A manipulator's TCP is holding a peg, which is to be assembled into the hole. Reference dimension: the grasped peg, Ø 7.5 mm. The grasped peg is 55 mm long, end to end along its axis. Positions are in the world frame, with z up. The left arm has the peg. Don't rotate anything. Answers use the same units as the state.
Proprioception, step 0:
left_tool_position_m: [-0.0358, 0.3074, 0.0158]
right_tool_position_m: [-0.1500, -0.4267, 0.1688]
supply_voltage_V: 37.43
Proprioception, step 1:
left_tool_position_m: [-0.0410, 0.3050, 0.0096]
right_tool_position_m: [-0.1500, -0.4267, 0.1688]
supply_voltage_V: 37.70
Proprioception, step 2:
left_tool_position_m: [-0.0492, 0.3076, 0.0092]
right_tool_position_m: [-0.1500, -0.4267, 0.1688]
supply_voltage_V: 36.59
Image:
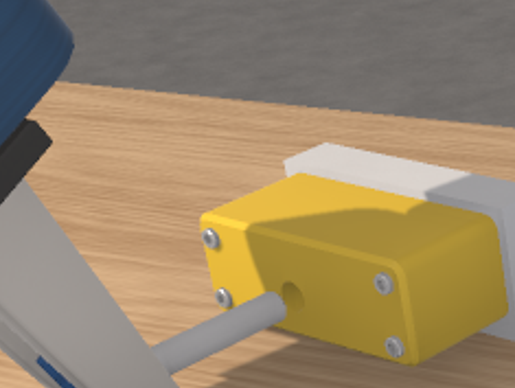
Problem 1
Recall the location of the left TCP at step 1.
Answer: [-0.0410, 0.3050, 0.0096]

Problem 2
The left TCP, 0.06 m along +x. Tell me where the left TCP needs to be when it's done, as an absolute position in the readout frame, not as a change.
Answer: [0.0108, 0.3076, 0.0092]
